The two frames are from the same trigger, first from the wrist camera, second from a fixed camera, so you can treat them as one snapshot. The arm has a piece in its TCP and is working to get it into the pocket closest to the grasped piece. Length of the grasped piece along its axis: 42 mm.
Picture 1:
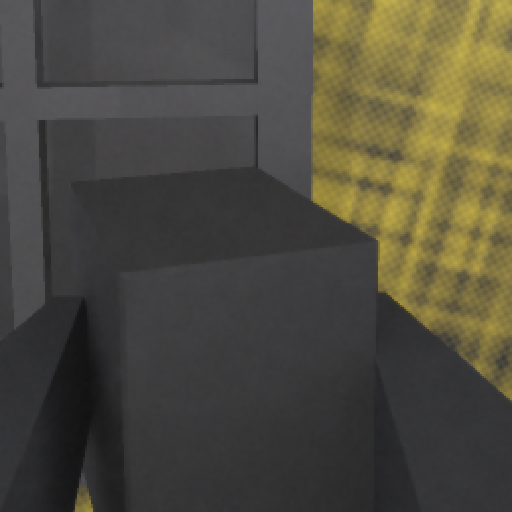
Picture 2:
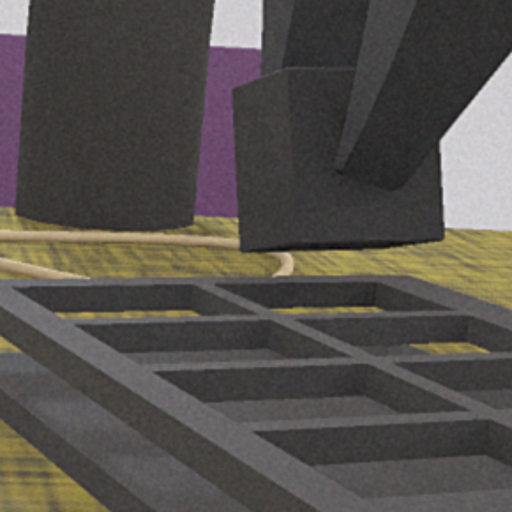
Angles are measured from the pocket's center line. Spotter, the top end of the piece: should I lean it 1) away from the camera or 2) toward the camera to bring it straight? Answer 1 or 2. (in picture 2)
2

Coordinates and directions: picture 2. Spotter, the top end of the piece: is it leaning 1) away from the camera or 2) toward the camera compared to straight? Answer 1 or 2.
1

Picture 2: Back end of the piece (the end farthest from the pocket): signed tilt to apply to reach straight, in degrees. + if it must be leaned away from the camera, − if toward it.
-12.1°

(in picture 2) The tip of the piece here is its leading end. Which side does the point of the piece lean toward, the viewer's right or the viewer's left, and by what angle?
The viewer's right, 8.5°

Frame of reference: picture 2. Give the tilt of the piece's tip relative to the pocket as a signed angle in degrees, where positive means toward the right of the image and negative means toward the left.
+8.5°

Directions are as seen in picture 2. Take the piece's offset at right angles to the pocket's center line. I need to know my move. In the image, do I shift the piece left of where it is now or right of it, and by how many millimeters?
Left of it, 1.1 mm

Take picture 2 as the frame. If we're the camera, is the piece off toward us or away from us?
away from us
